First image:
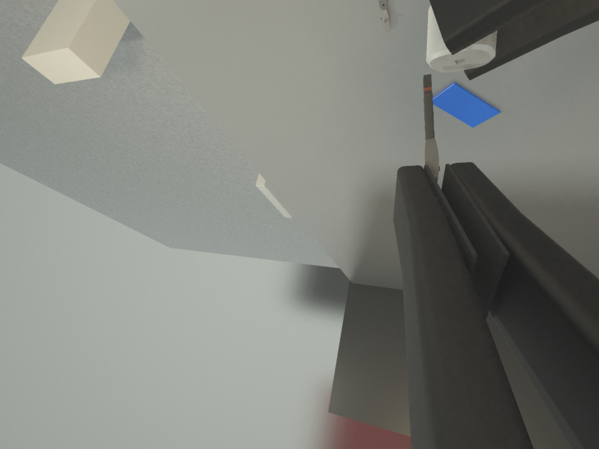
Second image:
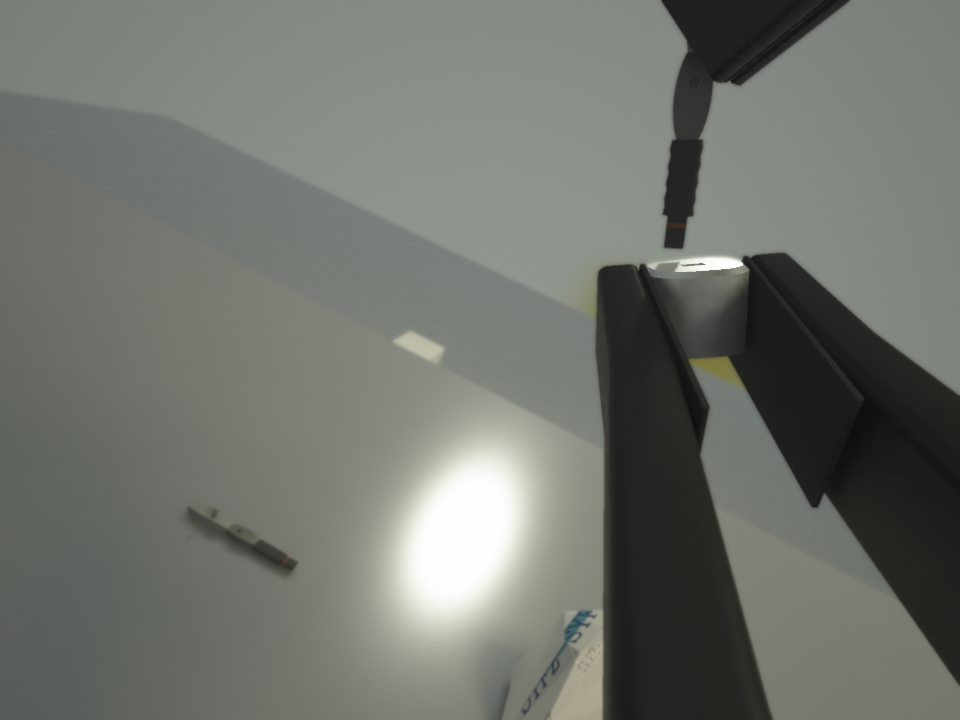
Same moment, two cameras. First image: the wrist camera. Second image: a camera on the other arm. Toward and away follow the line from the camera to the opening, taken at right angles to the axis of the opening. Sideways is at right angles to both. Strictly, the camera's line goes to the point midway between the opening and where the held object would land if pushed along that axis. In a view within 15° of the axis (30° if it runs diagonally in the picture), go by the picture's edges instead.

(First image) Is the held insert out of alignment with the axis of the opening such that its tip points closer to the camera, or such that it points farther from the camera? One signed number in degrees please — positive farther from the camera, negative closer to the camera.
6
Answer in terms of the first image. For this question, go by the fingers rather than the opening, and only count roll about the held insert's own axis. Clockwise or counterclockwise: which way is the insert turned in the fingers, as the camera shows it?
counterclockwise
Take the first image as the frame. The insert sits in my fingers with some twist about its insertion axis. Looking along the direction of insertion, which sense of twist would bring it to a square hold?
Clockwise
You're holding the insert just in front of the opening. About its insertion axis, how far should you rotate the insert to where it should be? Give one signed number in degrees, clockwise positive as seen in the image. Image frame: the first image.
-20°
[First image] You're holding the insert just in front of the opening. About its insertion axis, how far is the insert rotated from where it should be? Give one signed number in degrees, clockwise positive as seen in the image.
+20°
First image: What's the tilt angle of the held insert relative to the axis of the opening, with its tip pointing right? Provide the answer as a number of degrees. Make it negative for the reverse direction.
-5
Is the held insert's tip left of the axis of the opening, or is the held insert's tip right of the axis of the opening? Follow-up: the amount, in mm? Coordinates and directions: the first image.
9.6 mm left
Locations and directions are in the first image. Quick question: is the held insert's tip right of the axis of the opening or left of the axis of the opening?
Left
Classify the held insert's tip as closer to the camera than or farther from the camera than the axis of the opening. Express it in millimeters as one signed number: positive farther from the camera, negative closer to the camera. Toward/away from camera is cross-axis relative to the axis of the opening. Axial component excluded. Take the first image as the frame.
3.5
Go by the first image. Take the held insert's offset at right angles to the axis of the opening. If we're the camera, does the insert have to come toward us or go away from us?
toward us
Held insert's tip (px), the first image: [427, 77]
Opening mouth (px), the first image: [460, 61]
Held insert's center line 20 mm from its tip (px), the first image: [429, 137]
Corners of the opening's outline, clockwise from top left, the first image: [454, 60], [463, 58], [466, 63], [457, 65]
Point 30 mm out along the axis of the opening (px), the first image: [455, 160]
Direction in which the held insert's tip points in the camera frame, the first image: [-0.03, -1.00, 0.05]
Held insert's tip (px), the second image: [673, 247]
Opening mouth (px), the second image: [692, 264]
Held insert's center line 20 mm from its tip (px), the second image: [686, 144]
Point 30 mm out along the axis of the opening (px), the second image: [696, 93]
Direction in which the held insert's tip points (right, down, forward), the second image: [0.01, 0.92, 0.40]
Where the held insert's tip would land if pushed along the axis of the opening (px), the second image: [673, 259]
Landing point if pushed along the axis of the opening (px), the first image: [427, 69]
